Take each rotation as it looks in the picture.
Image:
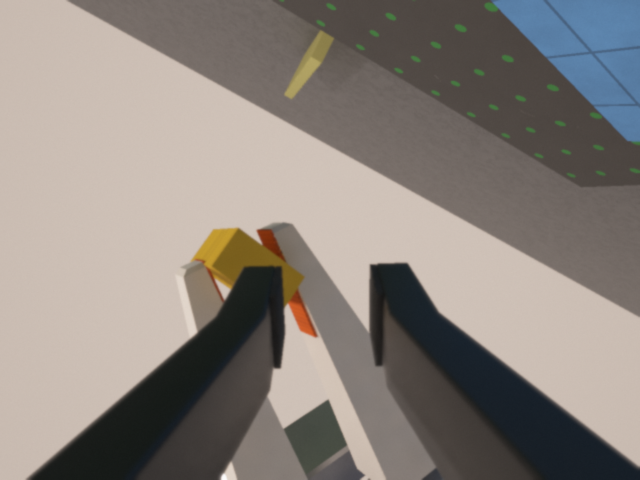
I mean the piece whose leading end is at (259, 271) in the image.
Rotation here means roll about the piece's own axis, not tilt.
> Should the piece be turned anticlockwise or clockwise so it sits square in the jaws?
clockwise
